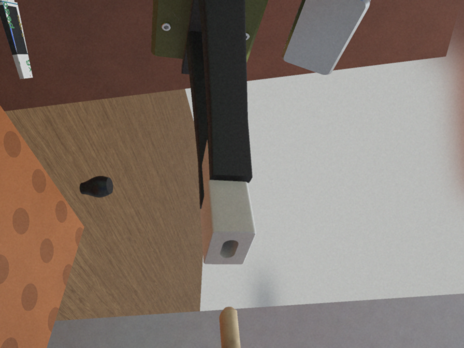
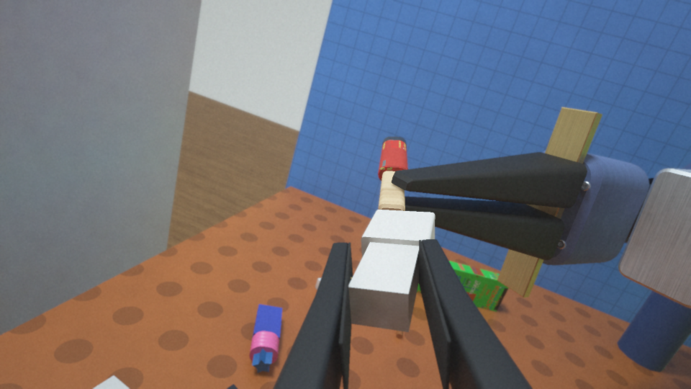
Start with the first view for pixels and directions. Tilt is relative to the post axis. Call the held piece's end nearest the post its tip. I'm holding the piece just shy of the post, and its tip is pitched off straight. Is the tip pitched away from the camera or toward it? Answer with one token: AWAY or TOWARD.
TOWARD

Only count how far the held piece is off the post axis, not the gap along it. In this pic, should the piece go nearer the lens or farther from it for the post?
Farther

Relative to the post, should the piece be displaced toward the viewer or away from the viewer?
Away from the viewer

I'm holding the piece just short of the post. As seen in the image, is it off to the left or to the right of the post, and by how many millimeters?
To the right, 2 mm

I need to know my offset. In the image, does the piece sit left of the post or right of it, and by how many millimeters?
Right of it, 2 mm

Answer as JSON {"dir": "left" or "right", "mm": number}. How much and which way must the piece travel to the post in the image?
{"dir": "left", "mm": 2}
